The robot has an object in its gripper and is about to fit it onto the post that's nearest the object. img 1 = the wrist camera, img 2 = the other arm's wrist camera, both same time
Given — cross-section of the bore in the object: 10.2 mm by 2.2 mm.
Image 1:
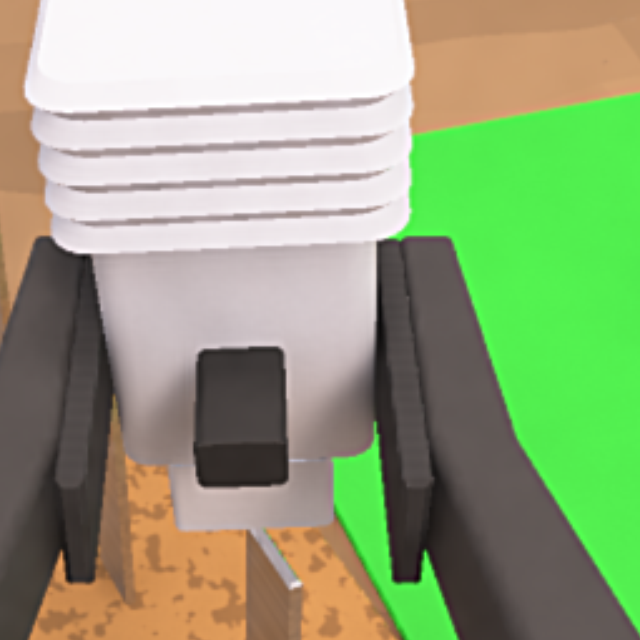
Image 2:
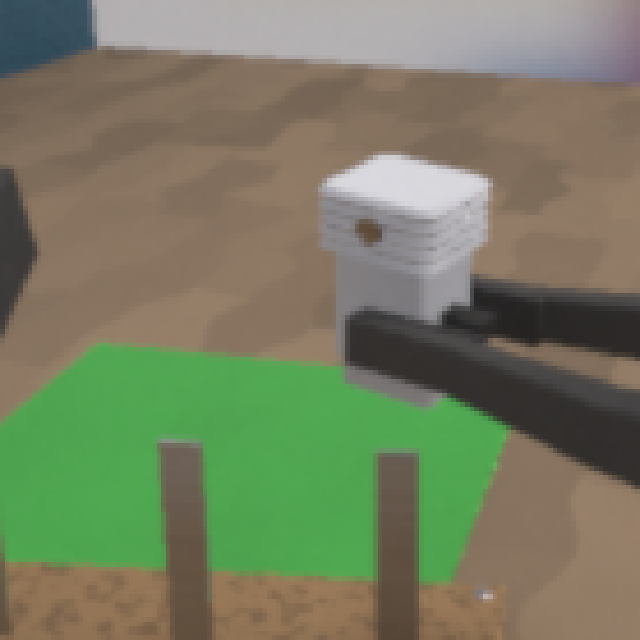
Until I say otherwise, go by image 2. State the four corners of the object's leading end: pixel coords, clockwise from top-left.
(340, 382), (377, 356), (462, 384), (428, 411)
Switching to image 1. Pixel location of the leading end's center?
(253, 437)
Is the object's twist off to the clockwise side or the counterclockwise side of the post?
clockwise
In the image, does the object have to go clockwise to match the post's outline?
No.
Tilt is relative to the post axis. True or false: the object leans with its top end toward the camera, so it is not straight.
True
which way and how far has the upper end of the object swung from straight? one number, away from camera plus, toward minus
-3°
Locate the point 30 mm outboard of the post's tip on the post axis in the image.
(278, 306)
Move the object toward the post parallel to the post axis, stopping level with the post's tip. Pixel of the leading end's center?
(252, 570)
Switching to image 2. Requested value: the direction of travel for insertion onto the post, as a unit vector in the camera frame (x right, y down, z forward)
[-0.03, 0.94, 0.34]
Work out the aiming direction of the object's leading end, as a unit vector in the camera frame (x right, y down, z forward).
[-0.05, 0.91, 0.41]
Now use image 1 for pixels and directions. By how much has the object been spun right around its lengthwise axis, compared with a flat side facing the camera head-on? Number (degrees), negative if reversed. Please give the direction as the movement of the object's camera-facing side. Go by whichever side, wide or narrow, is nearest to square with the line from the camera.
-3
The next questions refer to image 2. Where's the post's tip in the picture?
(397, 451)
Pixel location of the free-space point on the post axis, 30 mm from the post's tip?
(396, 321)
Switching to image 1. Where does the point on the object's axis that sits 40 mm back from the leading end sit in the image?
(223, 38)
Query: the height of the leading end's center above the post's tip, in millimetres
17.5 mm
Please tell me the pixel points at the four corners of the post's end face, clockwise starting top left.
(245, 521), (258, 516), (303, 582), (289, 587)
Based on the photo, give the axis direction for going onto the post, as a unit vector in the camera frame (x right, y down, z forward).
[0.00, 0.77, 0.64]
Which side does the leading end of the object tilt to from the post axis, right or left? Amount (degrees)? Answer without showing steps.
Right, 3°
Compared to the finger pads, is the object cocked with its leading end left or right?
Right
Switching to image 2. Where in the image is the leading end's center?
(401, 383)
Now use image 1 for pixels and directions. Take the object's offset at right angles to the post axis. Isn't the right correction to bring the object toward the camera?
No
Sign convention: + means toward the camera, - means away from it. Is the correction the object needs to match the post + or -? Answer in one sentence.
The correction is -.
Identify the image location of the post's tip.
(273, 550)
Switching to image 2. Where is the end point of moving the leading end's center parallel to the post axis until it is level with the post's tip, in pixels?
(402, 457)
